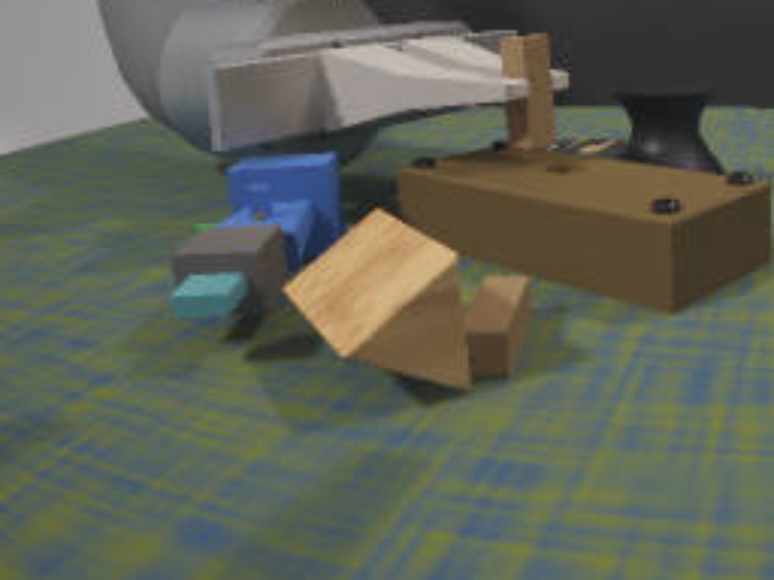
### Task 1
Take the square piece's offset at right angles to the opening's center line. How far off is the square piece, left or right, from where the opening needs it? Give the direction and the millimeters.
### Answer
8.1 mm left

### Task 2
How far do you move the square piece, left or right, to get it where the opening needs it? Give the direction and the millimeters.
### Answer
8.1 mm right

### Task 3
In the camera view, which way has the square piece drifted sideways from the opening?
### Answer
To the left
